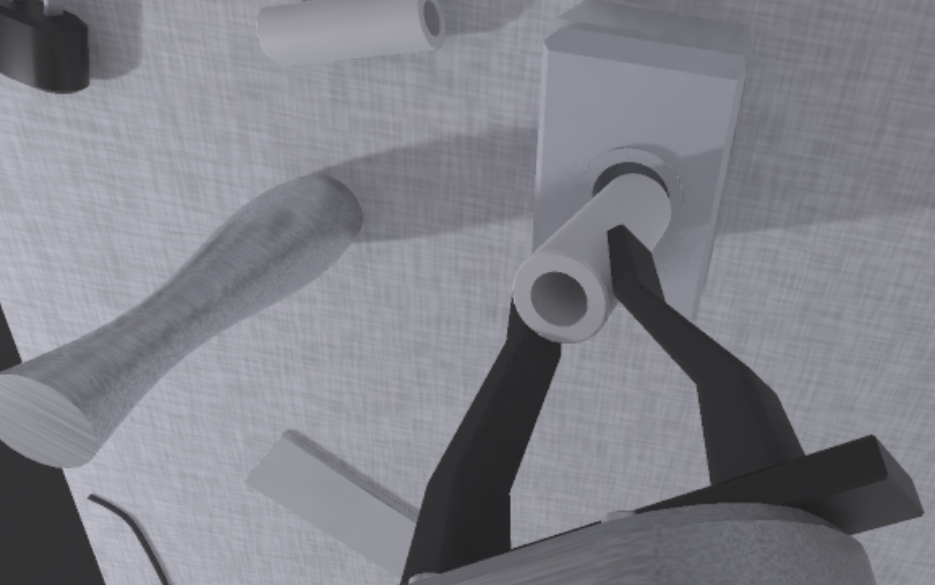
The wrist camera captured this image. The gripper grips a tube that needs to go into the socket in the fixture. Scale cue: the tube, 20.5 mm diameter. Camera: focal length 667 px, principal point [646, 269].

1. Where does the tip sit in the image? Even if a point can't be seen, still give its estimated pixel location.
[635, 209]
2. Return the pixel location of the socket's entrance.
[630, 199]
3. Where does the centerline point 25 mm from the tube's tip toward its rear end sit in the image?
[609, 239]
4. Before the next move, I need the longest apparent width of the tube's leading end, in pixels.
73
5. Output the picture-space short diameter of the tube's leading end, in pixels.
67
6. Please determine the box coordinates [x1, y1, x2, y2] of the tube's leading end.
[600, 173, 671, 243]
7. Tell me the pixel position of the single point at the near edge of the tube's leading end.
[646, 176]
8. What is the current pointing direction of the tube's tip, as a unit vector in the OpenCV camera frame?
[0.24, -0.38, 0.89]
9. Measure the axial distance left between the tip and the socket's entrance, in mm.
2.8
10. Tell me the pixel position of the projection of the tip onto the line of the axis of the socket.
[629, 203]
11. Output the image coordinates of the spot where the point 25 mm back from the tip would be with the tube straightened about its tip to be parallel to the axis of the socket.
[622, 249]
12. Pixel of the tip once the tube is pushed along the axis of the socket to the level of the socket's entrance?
[636, 205]
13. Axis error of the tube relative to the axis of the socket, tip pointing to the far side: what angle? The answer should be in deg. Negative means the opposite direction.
3
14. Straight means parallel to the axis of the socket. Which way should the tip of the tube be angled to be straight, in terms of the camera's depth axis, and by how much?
Toward the camera, 3°
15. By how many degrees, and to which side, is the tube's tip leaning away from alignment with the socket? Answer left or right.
9 degrees, right
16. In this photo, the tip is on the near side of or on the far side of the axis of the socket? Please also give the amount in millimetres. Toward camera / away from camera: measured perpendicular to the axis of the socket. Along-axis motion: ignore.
1.2 mm to the far side
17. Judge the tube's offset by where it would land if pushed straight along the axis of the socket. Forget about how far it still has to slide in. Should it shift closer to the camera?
Yes
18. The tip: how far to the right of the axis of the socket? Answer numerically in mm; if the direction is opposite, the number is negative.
2.2
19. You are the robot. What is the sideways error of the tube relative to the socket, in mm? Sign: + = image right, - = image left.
+2.2 mm
